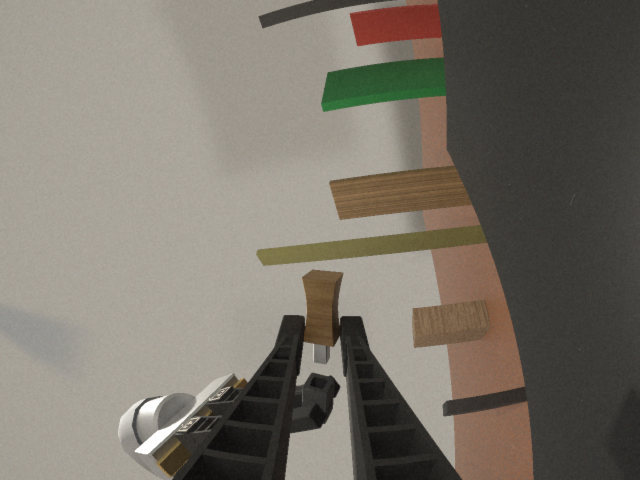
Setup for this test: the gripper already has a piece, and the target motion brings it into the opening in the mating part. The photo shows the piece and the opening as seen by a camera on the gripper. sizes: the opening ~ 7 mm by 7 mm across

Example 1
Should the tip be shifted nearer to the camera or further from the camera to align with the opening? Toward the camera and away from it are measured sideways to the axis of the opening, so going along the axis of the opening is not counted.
nearer
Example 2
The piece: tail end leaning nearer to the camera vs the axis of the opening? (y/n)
no
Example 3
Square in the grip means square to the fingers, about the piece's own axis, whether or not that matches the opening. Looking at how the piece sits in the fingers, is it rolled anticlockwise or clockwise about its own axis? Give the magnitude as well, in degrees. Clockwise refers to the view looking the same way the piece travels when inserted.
Can't tell exactly from this view: probably between 34° clockwise and 7° clockwise. A closer look or another angle would help.
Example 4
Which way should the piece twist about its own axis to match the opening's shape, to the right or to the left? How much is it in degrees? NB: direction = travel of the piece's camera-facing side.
Unclear from this view: probably between 7° left and 21° right. A closer look or another angle would help.
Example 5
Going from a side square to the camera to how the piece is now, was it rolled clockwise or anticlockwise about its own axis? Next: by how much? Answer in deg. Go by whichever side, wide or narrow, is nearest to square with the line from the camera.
Unclear from this view: somewhere between 26° clockwise and 2° anticlockwise. I'd look again from closer, or from another side.
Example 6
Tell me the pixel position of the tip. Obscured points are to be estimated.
(321, 360)
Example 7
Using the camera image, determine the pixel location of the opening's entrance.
(318, 382)
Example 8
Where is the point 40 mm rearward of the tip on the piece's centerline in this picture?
(323, 277)
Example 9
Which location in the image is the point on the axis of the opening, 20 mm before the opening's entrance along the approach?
(320, 349)
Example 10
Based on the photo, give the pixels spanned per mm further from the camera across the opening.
1.4
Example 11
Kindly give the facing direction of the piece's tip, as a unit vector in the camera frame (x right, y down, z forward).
[-0.01, 0.99, 0.16]
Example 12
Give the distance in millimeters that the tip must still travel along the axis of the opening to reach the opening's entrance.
12 mm
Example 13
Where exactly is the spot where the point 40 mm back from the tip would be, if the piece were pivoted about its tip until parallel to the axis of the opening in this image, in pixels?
(324, 280)
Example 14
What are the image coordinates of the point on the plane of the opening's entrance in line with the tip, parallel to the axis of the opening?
(321, 378)
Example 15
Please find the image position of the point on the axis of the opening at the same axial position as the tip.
(319, 363)
